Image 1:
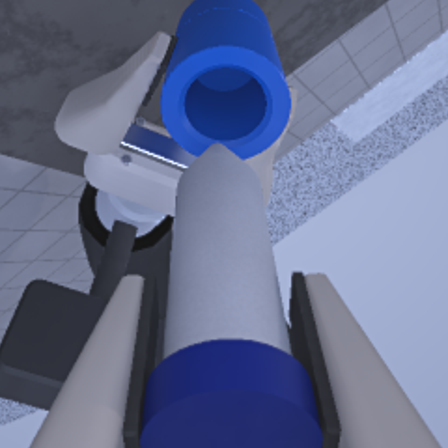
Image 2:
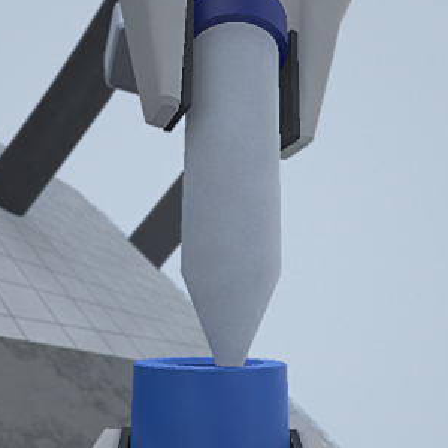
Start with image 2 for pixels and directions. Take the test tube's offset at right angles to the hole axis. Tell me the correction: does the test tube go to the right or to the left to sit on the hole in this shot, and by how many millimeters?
To the left, 4.8 millimeters

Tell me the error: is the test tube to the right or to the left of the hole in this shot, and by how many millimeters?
To the right, 4.8 millimeters

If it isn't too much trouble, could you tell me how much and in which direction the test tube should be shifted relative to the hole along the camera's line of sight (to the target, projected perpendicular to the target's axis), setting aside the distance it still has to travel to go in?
14.5 mm away from the camera

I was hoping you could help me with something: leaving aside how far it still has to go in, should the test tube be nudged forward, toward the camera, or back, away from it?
back
